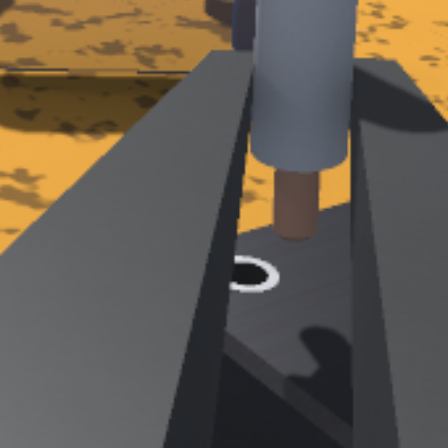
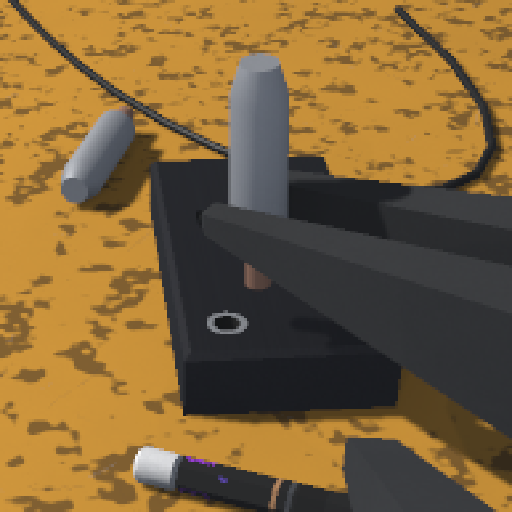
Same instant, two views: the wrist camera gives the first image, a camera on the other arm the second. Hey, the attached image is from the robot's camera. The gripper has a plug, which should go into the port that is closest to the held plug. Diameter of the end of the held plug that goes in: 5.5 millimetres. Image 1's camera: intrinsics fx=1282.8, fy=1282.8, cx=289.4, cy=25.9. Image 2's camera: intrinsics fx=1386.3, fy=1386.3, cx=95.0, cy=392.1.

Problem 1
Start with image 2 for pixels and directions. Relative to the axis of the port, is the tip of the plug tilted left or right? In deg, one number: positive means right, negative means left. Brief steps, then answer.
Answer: Tip at [258, 285]
50 mm back along its center line: [259, 67]
If it were straight, that would be at [270, 59]
The difference has a component of 10.9 px left
At about 5.32 px/mm, that's 10.9 / 5.32 = 2.0 mm
Its top leans asin(2.0 / 50) = 2° that way, so its tip points right
=> 2
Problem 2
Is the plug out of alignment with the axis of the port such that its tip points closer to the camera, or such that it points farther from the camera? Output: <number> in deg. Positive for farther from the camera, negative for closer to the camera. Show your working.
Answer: Tip at [258, 285]
50 mm back along its center line: [259, 67]
If it were straight, that would be at [270, 59]
The difference has a component of 7.4 px closer to the camera
At about 2.03 px/mm, that's 7.4 / 2.03 = 3.6 mm
Its top leans asin(3.6 / 50) = 4° that way, so its tip points farther from the camera
=> 4
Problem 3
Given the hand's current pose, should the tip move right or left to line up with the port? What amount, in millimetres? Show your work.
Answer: Tip at [258, 285], port at [226, 323]
Gap along the axis ≈ 8.5 mm
Pushed straight in, it lands at [256, 319]
Its miss has a component of 29.1 px right
Scale that way ≈ 4.69 px/mm
Offset = 29.1 / 4.69 = 6.2 mm
=> Left, 6.2 mm
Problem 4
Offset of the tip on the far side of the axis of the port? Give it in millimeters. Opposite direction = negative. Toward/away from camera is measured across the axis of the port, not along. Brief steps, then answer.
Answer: Image 2: tip at [258, 285], port at [226, 323]
Image 1: tip at [294, 234], port at [245, 273]
Let g be the gap along the axis, d the offset away from image 2's camera, and s the offset to the right in image 2
s ≈ 6.2 mm
In image 2 it looks 8.2 mm out along the axis: 0.84 g + 0.54 d - 0.01 s = 8.2
In image 1 it looks 5.2 mm across the axis (right is positive): 0.82 d + 0.57 s = 5.2
Solving: g = 8.5 mm, d = 2.0 mm
=> 2.0
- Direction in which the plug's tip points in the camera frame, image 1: [-0.05, 0.95, 0.32]
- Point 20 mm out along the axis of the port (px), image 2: [230, 241]
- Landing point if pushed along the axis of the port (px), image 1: [285, 295]
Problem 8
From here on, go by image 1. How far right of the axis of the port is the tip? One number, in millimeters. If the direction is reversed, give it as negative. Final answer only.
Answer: 5.3
